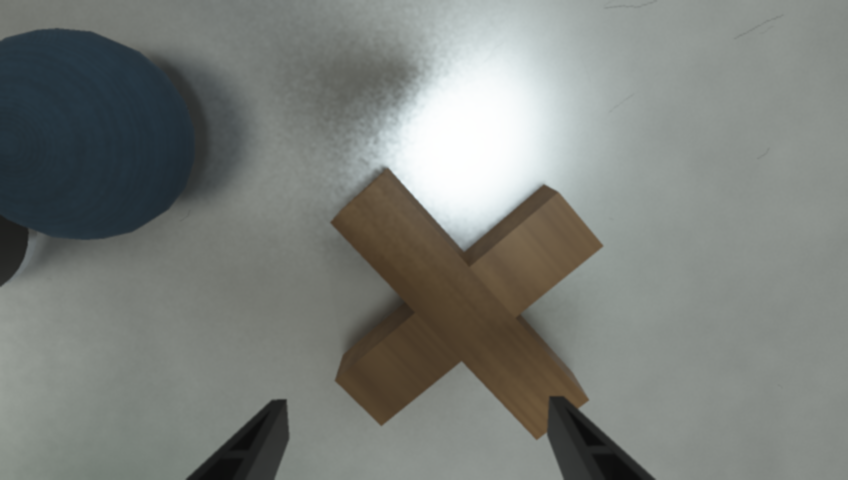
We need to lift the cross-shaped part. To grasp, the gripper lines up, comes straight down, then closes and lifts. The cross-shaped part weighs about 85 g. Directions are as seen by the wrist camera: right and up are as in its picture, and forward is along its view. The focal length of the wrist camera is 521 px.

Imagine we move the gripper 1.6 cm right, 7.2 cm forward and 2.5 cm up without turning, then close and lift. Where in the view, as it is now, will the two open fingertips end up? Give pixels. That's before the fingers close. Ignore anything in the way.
[373, 298] and [545, 296]

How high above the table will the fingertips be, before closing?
1.4 cm

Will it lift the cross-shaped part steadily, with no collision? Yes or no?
Yes

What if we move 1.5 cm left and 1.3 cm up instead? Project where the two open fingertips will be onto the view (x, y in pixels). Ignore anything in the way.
[234, 370] and [494, 367]
